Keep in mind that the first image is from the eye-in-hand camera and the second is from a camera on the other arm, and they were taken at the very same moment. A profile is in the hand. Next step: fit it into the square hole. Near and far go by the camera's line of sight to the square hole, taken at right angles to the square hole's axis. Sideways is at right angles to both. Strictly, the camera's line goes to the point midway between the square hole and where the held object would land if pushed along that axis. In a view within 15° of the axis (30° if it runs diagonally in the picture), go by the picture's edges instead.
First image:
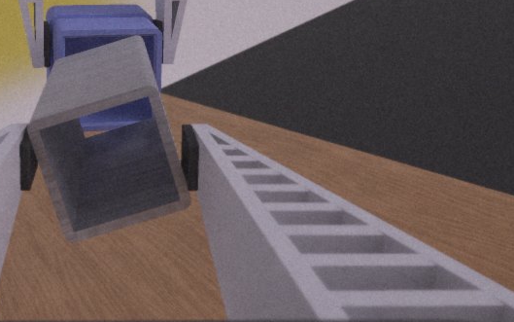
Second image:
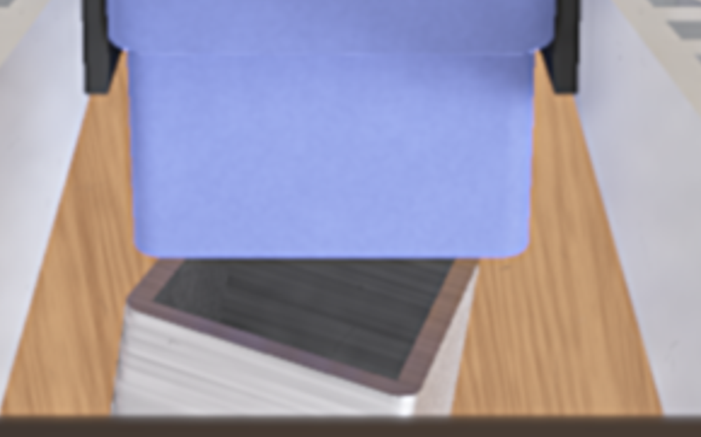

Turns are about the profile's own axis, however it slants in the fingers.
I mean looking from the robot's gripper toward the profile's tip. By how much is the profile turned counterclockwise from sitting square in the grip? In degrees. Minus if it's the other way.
18

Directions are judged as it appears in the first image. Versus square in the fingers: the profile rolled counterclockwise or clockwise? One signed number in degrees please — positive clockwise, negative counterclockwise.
-18

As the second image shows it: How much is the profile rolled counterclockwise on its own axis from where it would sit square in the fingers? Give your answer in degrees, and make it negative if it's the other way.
-18

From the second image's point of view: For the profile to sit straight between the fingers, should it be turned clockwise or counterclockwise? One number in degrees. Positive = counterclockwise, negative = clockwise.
18
